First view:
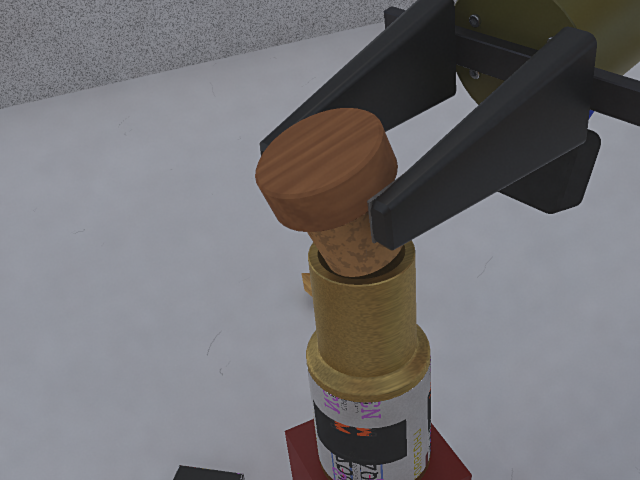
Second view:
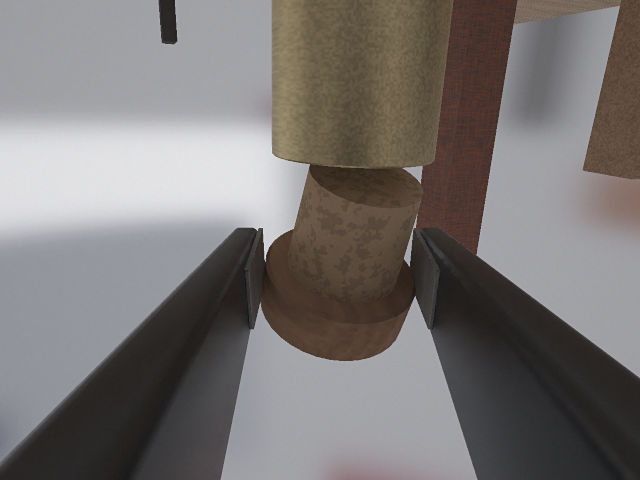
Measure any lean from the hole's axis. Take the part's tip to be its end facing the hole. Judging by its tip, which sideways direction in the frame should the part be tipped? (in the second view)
Left
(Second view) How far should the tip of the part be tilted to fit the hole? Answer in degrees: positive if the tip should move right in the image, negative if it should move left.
-10°
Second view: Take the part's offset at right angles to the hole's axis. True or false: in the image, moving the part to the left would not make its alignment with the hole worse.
True
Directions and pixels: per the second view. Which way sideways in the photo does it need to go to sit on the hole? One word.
left
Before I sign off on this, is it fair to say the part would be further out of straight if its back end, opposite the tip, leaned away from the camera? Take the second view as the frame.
Yes
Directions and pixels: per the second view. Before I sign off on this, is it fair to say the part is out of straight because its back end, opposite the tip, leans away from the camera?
Yes
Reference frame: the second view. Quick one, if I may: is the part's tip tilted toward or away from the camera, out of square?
Toward
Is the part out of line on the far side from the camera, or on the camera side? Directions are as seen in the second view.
On the far side from the camera, 2.2 mm.
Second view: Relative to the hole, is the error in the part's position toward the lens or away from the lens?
Away from the lens
